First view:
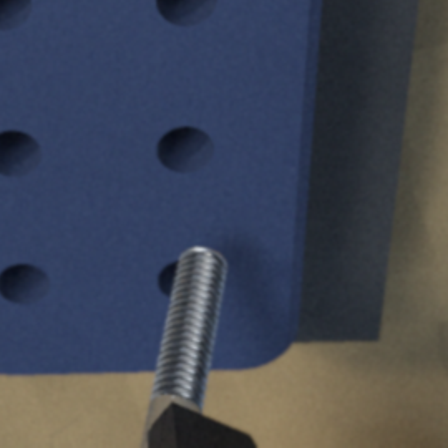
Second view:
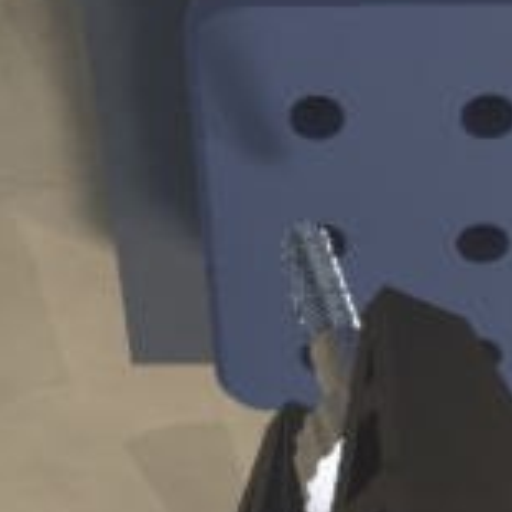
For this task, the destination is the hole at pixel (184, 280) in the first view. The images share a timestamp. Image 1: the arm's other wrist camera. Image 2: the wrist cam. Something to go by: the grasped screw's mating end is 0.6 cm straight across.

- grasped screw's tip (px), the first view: (203, 261)
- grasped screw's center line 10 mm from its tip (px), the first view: (190, 333)
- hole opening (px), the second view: (316, 118)
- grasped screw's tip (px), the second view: (303, 243)
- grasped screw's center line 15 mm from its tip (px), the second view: (328, 321)
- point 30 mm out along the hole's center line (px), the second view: (309, 314)
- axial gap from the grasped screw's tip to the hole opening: 9.2 mm
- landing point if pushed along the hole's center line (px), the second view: (305, 188)
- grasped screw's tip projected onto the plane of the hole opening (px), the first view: (198, 211)
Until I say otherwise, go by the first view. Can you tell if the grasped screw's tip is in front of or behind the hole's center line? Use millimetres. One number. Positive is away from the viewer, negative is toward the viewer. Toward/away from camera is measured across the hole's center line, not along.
-11.5
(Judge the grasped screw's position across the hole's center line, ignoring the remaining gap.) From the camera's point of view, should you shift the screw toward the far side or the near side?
The far side
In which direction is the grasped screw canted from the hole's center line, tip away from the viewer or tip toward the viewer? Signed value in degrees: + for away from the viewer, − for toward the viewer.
-11
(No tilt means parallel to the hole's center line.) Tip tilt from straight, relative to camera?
11° toward the camera.
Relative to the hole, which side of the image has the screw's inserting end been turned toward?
Right
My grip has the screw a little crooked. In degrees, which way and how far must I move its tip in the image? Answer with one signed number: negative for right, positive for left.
14°
